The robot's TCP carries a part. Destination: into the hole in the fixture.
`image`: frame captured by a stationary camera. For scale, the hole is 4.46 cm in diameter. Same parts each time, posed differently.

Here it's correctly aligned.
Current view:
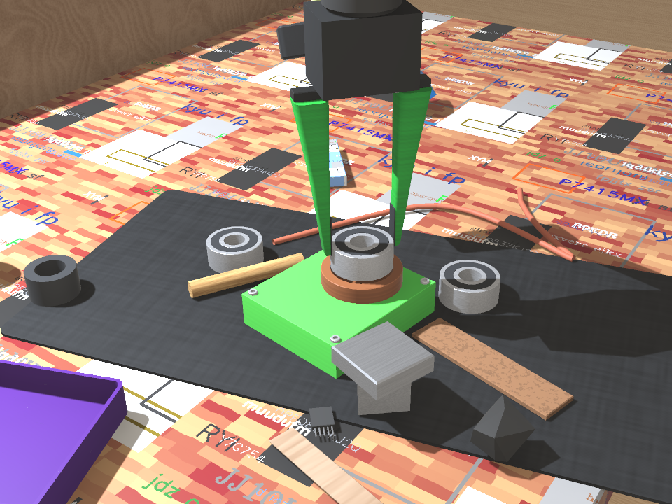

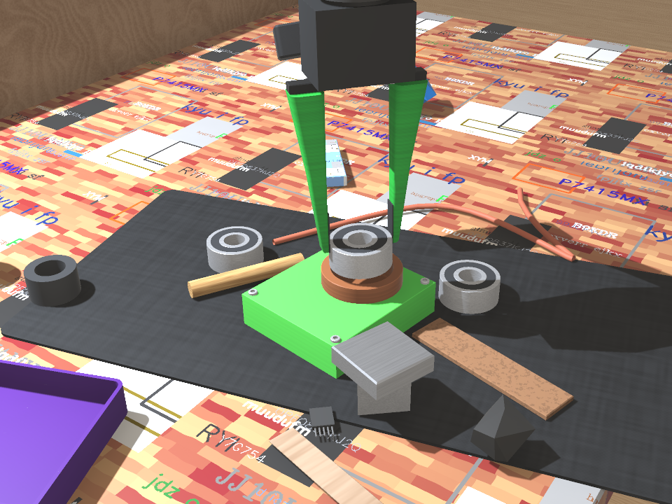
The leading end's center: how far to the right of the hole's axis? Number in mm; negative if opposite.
-0.8
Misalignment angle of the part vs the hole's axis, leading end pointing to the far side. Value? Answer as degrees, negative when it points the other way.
+1
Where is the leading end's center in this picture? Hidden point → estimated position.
[360, 261]
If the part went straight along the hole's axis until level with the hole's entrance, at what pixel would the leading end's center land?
[360, 268]

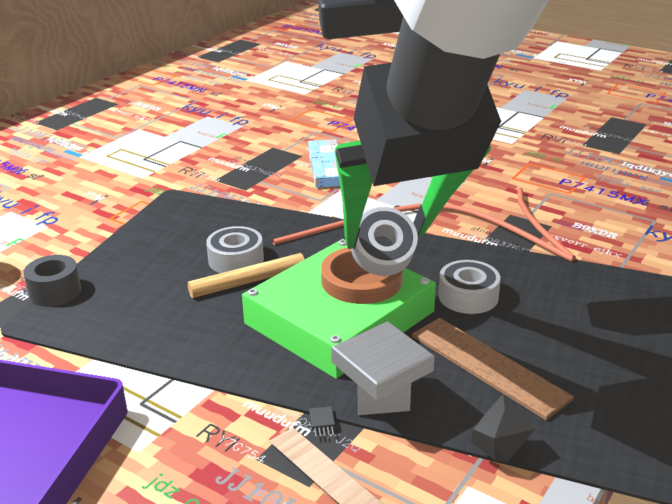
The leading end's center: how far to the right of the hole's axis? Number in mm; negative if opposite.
+13.9
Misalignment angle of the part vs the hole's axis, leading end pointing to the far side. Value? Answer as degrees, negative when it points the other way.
+34
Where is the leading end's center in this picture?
[381, 247]
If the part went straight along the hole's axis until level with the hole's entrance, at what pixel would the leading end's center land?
[381, 263]

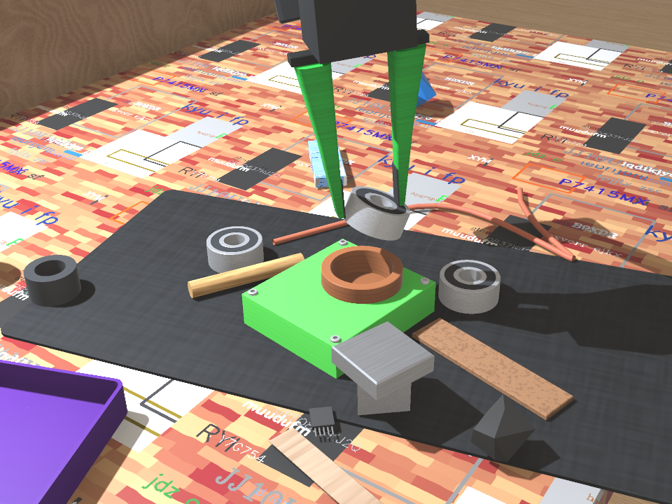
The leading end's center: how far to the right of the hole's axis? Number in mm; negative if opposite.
+6.6
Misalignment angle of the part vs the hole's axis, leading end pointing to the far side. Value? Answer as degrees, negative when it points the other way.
-7
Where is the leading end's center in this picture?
[371, 224]
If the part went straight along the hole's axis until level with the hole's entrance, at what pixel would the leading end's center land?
[371, 257]

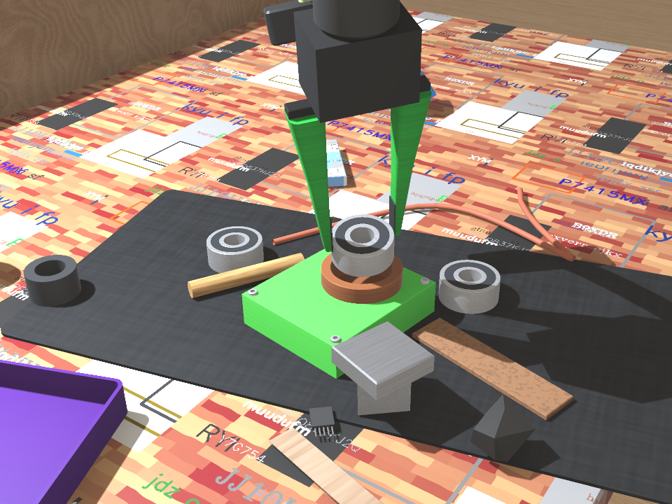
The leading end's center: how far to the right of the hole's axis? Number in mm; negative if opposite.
+0.5
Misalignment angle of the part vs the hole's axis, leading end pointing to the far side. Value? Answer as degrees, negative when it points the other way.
+12
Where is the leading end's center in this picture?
[362, 254]
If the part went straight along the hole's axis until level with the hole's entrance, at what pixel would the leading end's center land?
[362, 264]

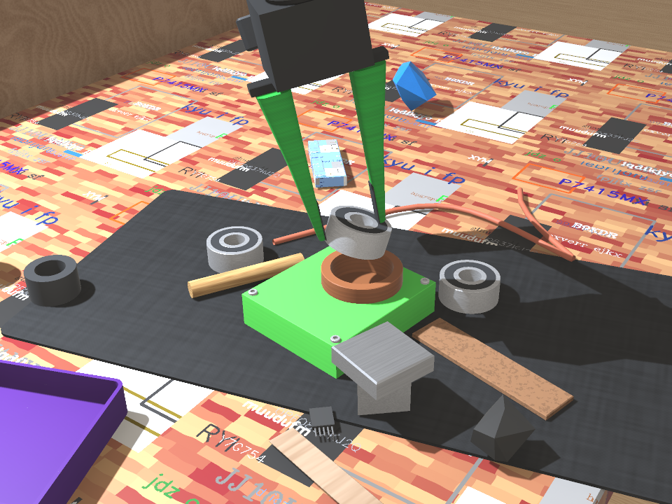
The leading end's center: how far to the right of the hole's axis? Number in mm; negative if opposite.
-5.3
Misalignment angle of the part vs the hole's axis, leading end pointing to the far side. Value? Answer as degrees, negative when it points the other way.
-5
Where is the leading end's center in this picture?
[354, 243]
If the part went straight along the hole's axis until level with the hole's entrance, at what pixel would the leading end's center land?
[354, 264]
